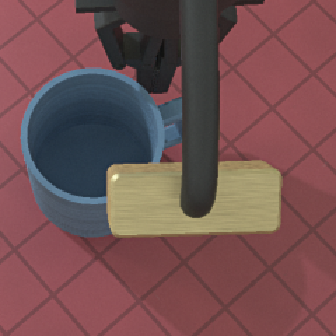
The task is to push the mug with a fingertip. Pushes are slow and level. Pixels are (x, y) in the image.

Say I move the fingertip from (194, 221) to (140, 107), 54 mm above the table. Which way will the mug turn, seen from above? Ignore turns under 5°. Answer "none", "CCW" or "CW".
CCW
